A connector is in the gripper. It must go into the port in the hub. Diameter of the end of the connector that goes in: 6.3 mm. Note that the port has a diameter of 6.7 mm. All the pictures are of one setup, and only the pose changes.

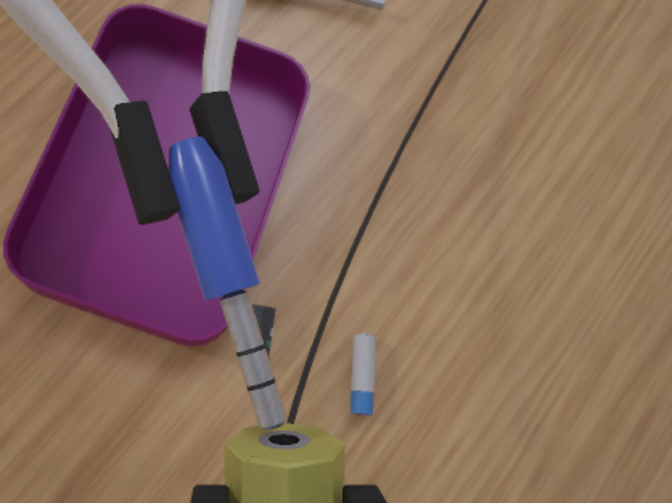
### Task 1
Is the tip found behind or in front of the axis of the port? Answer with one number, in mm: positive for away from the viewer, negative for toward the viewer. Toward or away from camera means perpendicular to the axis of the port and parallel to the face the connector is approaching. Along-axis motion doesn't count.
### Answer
-0.3
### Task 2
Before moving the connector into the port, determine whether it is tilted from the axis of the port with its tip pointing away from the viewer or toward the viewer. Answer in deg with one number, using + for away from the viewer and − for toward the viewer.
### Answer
-7
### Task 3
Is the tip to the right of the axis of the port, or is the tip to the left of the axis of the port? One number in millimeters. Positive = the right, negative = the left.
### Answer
-2.1
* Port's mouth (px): (284, 439)

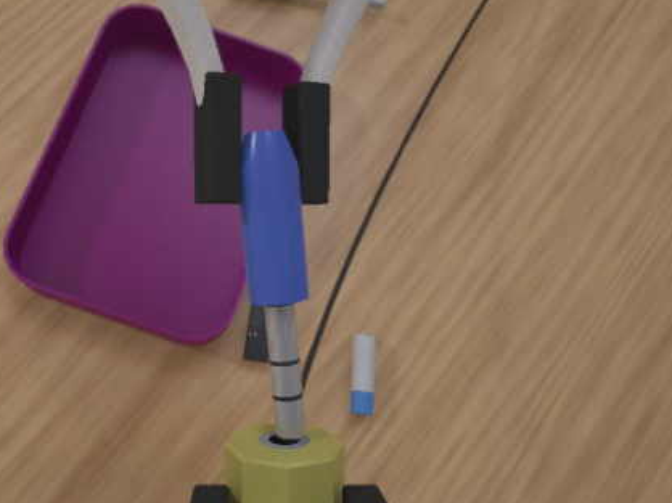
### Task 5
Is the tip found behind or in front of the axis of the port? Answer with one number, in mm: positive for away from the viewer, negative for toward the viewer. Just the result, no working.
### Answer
0.2
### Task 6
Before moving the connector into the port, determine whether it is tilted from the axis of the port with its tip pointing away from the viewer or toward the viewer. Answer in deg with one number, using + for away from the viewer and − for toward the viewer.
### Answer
3
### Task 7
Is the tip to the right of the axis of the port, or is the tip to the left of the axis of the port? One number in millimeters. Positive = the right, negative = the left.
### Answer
1.5
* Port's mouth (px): (284, 439)

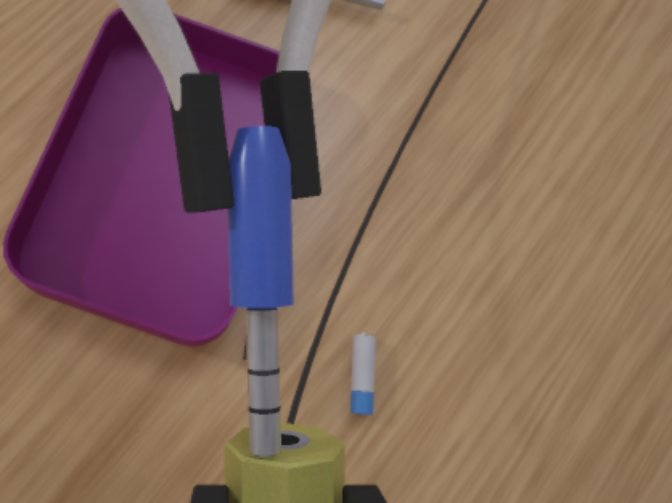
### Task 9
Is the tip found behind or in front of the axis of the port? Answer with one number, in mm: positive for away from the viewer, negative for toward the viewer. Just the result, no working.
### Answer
-9.1
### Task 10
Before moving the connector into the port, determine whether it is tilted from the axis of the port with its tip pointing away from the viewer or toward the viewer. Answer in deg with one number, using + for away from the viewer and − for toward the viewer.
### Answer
-2
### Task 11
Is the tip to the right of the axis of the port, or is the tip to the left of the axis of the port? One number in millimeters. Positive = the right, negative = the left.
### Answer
-3.9
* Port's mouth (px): (284, 439)

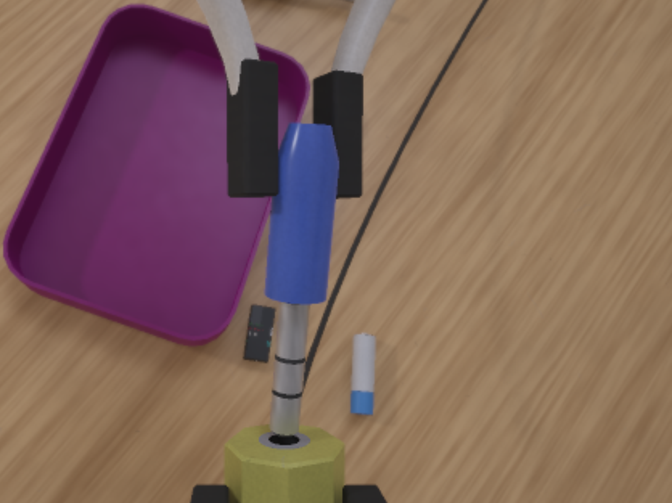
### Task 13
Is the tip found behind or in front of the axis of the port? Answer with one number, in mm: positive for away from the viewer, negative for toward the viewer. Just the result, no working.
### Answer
0.0
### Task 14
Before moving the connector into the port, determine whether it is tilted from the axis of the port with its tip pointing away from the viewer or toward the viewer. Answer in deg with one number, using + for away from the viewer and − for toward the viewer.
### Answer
7
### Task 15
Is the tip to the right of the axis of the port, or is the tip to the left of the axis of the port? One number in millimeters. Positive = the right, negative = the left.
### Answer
-0.1
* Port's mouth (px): (284, 439)

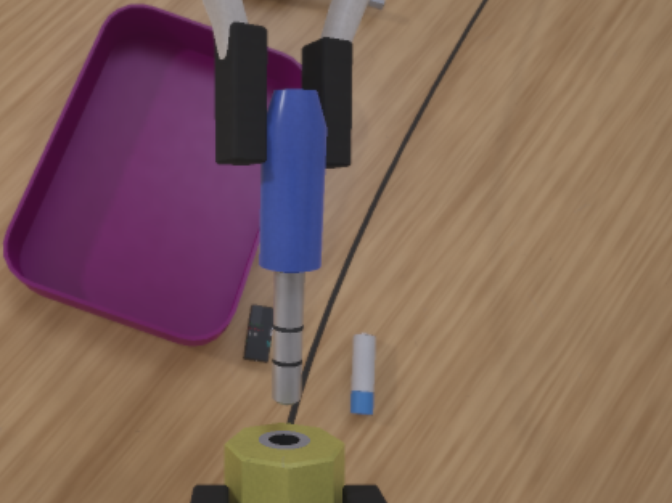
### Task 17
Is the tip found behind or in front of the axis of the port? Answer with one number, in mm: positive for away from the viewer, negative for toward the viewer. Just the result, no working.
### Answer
1.4
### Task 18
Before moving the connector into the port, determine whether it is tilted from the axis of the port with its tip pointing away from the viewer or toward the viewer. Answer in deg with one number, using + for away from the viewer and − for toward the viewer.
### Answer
9
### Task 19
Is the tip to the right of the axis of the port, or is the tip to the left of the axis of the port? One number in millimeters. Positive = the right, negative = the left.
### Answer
0.4
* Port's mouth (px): (284, 439)
